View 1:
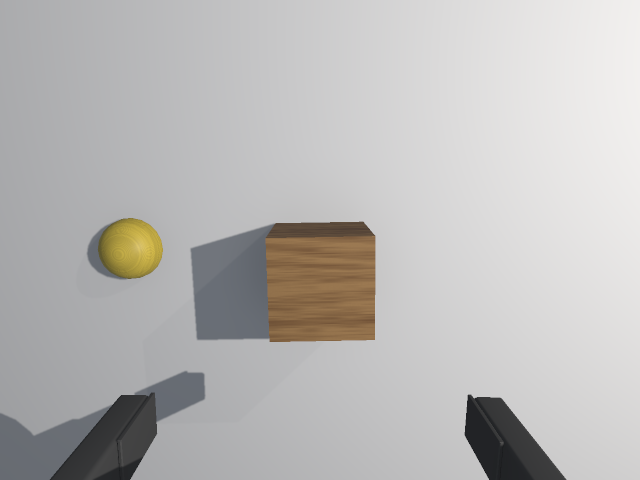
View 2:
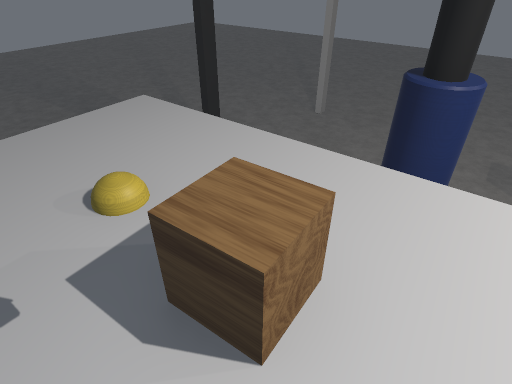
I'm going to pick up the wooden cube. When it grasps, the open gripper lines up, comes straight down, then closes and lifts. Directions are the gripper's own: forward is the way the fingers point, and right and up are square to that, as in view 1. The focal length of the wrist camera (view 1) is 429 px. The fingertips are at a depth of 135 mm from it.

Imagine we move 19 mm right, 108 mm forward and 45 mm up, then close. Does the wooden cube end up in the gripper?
No
